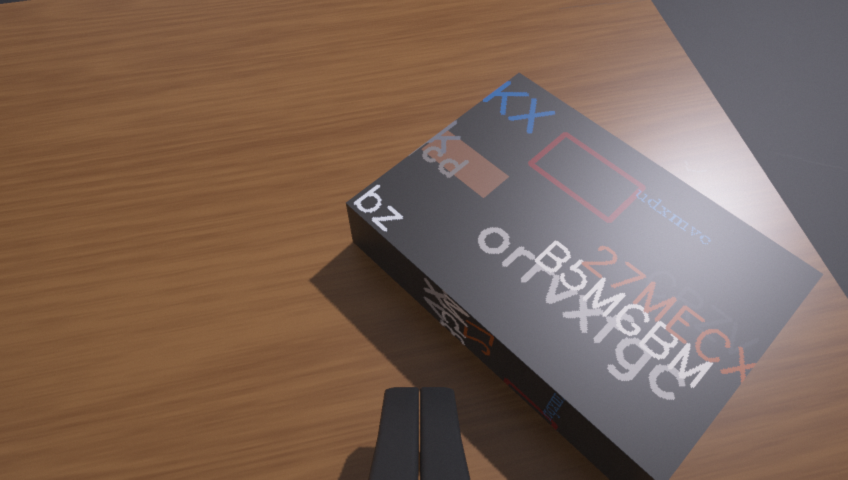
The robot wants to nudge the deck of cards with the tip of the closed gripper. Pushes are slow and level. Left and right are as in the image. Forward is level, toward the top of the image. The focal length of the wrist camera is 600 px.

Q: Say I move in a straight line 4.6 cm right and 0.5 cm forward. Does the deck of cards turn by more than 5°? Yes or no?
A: Yes

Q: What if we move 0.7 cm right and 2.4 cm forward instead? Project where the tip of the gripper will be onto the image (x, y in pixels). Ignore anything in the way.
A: [450, 290]
